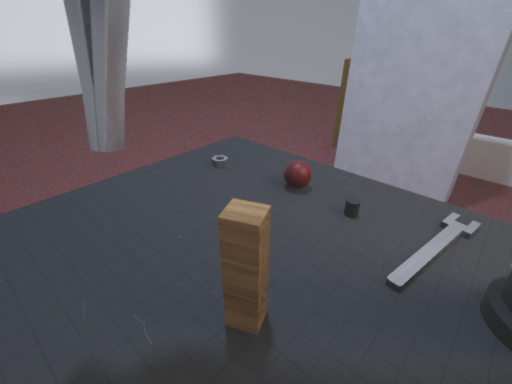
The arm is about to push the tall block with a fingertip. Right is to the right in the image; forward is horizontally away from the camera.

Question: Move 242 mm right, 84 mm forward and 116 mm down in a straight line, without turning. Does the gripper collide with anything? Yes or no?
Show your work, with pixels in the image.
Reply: Path of the gripper's tip: [108, 149] to [425, 231]
Height above the table: 161 mm to 46 mm
Nothing is in the way.
Answer: No
